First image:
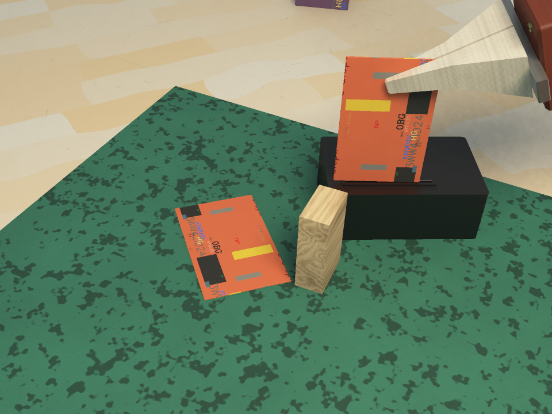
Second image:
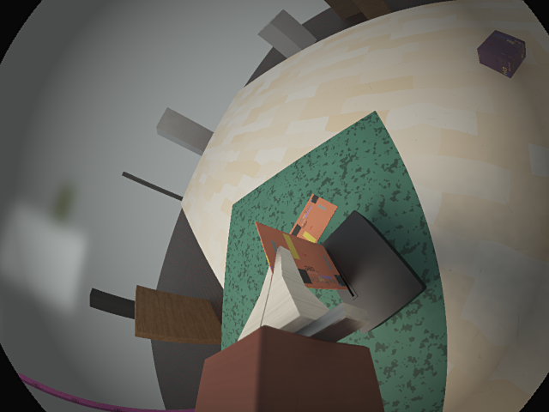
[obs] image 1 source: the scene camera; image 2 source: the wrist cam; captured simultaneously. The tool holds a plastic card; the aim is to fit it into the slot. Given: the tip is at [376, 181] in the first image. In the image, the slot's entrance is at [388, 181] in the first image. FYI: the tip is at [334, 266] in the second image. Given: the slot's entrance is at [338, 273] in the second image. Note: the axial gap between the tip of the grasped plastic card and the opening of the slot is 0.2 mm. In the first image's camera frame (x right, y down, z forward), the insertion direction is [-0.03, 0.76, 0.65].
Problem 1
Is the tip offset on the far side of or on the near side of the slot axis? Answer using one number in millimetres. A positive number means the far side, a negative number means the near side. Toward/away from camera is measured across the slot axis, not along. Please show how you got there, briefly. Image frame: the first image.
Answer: The first image: tip at [376, 181], slot at [388, 181]
The second image: tip at [334, 266], slot at [338, 273]
Let g be the gap along the axis, d the offset away from the first image's camera, and s the offset to the right in the first image
s ≈ -7.8 mm
In the first image it looks -1.0 mm out along the axis: 0.8 g + 0.61 d + 0.01 s = -1.0
In the second image it looks 5.0 mm out along the axis: 0.52 g - 0.72 d - 0.46 s = 5.0
Solving: g = 0.2 mm, d = -1.8 mm
So: -1.8

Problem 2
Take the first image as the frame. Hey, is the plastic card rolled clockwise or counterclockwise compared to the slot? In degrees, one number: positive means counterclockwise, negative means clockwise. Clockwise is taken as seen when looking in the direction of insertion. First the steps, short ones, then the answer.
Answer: Across its tip, its midline runs from [335, 179] to [416, 182]
Matched to the slot, that would run from [335, 181] to [416, 180]
So it's rolled about 3° clockwise
So: -3

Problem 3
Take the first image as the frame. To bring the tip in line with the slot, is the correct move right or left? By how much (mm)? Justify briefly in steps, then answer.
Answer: Tip at [376, 181], slot at [388, 181]
Gap along the axis ≈ 0.2 mm
Pushed straight in, it lands at [376, 181]
Its miss has a component of 12.5 px left
Scale that way ≈ 1.6 px/mm
Offset = 12.5 / 1.6 = 7.8 mm
So: right, 7.8 mm
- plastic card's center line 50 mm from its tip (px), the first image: [386, 113]
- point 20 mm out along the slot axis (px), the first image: [393, 155]
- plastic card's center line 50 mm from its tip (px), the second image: [300, 258]
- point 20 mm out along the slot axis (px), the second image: [327, 271]
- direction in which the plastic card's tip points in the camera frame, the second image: [0.72, 0.35, 0.60]
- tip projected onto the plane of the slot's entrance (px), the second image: [334, 266]
